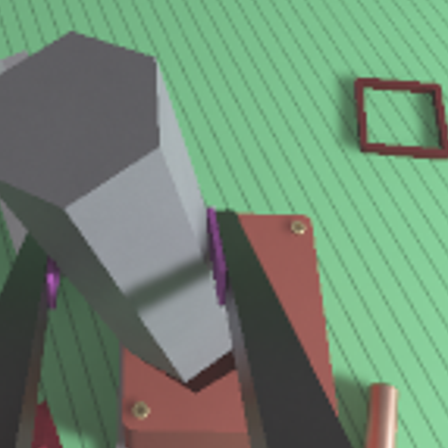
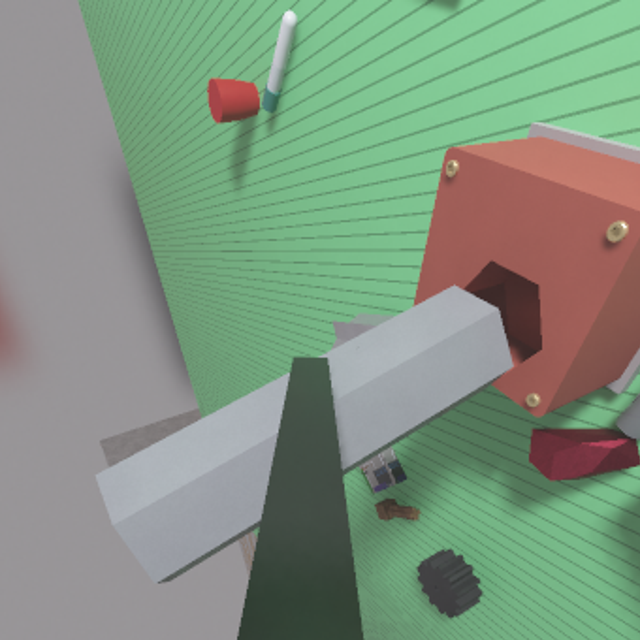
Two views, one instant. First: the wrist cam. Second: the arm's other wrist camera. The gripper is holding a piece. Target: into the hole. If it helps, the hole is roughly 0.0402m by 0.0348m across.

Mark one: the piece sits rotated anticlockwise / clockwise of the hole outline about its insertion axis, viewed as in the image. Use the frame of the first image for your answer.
anticlockwise
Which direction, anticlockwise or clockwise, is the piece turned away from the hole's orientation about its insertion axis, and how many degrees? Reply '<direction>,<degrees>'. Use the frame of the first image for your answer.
anticlockwise,2
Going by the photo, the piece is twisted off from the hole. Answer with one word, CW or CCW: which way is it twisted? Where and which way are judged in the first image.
CCW
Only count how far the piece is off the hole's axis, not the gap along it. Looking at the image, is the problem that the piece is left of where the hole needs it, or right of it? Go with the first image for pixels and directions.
It's left of it.
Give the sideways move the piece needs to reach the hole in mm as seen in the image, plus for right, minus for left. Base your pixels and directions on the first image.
+4.4 mm
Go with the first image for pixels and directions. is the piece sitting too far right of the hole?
no
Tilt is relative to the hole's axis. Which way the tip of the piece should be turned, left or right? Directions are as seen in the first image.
It should be turned to the left.
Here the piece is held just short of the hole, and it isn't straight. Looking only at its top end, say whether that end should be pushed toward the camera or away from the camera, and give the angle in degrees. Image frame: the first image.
Away from the camera, 3°
